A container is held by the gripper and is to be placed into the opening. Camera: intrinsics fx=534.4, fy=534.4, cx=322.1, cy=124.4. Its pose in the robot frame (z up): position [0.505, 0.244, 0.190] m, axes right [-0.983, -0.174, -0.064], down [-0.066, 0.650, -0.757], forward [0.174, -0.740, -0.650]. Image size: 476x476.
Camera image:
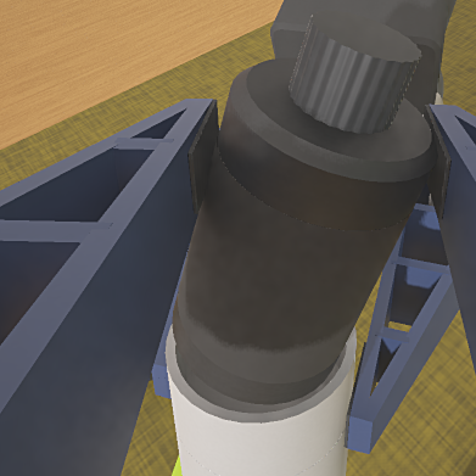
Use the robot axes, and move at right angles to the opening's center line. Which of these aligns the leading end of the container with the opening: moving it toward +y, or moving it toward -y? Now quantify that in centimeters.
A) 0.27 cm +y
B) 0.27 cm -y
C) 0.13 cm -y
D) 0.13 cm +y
B
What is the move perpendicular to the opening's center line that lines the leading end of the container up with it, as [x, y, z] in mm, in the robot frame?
[-0.5, -2.7, -0.7]
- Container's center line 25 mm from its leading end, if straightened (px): (253, 232)
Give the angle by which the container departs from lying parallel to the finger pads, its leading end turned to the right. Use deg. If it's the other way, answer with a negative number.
-16.2
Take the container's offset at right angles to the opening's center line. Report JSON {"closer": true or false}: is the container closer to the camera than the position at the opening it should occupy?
{"closer": true}
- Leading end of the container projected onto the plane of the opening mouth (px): (256, 344)
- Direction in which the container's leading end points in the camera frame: [-0.30, 0.83, 0.47]
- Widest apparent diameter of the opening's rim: 173 px
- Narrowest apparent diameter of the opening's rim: 136 px
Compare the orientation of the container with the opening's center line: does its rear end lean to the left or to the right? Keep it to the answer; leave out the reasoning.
Right
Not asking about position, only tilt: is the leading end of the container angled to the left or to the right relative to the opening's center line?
Left
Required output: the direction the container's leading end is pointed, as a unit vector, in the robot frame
[0.32, 0.25, -0.91]
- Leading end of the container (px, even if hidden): (256, 329)
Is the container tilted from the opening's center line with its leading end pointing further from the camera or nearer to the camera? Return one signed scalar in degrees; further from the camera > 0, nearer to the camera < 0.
+4.8
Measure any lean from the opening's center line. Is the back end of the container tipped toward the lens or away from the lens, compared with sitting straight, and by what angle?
Toward the lens, 4.8°
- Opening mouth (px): (262, 334)
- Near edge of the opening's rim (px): (265, 412)
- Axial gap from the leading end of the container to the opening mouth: 0.44 cm
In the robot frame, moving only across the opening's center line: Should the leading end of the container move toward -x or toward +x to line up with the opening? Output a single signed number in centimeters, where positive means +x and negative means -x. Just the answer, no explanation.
-0.05
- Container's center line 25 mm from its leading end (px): (289, 241)
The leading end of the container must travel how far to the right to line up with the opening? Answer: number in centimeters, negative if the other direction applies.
+0.13
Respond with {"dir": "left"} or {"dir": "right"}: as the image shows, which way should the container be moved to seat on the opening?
{"dir": "right"}
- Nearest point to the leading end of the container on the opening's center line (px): (262, 319)
